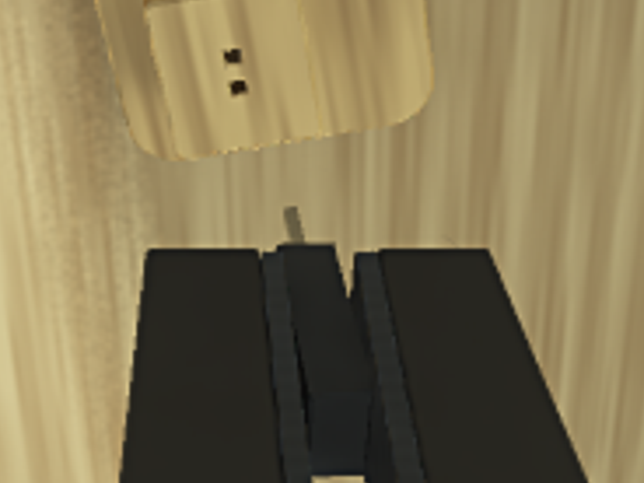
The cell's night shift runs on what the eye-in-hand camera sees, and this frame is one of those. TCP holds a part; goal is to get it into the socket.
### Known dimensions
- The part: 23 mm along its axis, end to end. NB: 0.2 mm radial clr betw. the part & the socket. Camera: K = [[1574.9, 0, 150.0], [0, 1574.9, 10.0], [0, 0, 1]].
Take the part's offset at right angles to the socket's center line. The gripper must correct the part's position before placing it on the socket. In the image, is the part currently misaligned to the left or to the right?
To the right
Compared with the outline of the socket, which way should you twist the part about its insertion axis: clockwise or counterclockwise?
Twist it counterclockwise.
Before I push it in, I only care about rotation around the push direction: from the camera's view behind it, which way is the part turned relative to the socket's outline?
Clockwise
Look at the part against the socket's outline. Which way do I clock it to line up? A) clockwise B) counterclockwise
B
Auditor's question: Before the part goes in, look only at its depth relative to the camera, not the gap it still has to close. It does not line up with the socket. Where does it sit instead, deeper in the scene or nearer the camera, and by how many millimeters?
Deeper in the scene, 1.7 mm
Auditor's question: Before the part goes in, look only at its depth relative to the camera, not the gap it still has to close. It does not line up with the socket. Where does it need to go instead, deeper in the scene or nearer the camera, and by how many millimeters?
Nearer the camera, 1.7 mm
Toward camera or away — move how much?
1.7 mm toward the camera.
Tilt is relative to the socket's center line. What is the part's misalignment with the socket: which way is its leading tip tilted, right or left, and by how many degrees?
Left, 4 degrees
